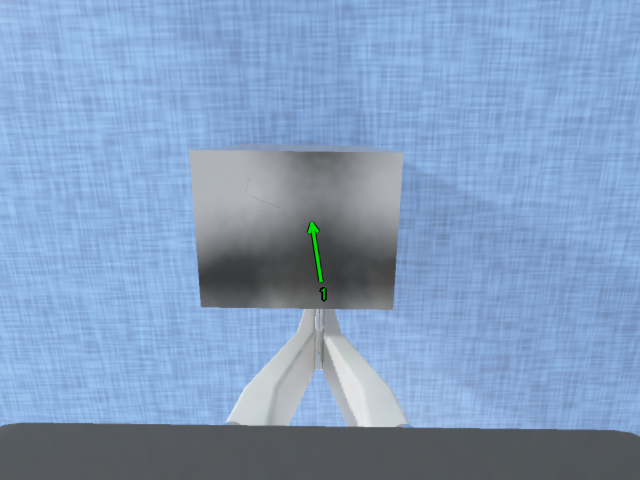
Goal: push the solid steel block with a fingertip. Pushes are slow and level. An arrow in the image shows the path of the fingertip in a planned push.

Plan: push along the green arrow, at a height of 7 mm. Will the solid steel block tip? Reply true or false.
false
